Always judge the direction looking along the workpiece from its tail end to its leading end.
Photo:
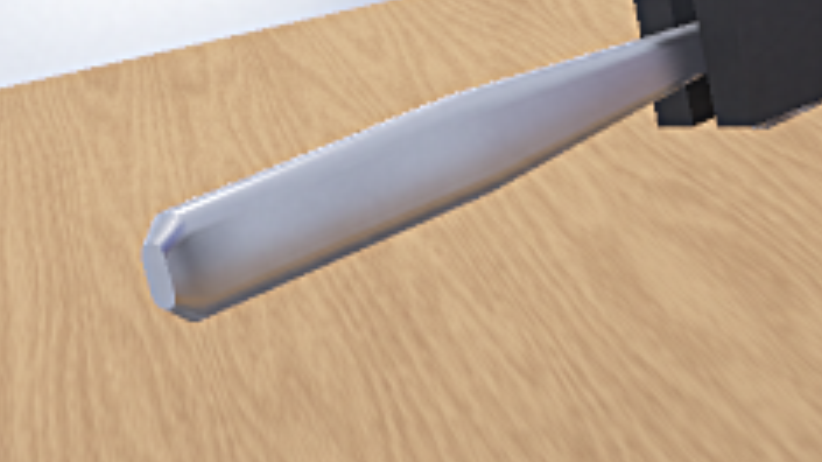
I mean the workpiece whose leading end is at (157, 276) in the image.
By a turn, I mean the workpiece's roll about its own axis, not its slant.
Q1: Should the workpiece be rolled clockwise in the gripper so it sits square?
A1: No
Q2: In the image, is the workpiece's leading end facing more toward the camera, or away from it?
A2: Toward
